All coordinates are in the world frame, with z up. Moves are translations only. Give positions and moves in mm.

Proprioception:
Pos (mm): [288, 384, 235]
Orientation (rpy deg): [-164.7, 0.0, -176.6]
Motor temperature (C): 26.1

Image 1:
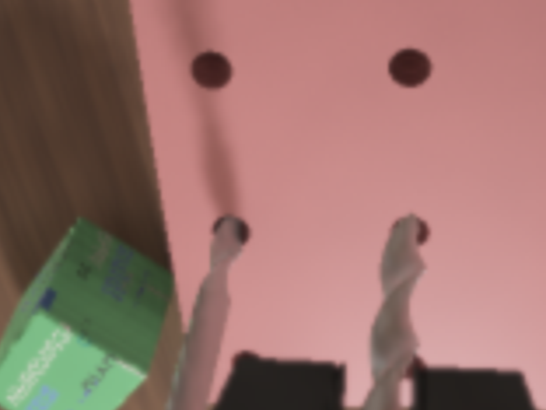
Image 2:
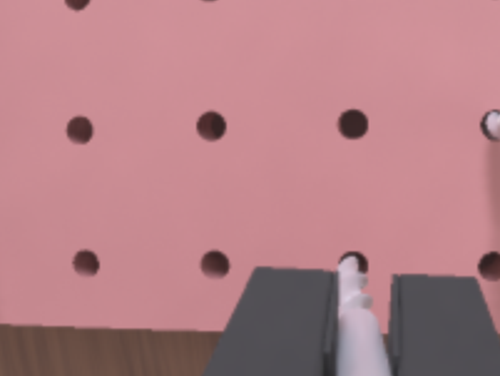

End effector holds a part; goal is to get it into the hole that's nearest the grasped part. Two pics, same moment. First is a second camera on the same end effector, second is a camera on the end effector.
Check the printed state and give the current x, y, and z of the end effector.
[288, 384, 235]
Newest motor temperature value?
26.1 C
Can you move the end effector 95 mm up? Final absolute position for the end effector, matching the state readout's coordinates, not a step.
[288, 384, 330]
